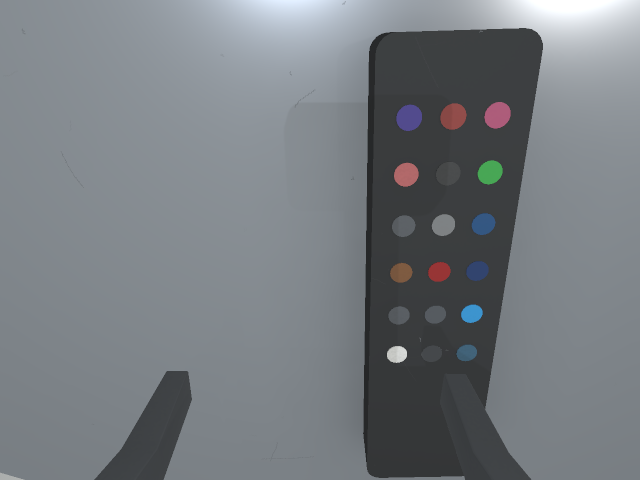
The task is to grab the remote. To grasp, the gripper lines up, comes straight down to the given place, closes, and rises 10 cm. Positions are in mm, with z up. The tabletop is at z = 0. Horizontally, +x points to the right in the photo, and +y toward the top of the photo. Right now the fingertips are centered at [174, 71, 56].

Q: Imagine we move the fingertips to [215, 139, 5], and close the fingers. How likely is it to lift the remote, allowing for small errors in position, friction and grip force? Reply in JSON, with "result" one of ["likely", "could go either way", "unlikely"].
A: {"result": "likely"}
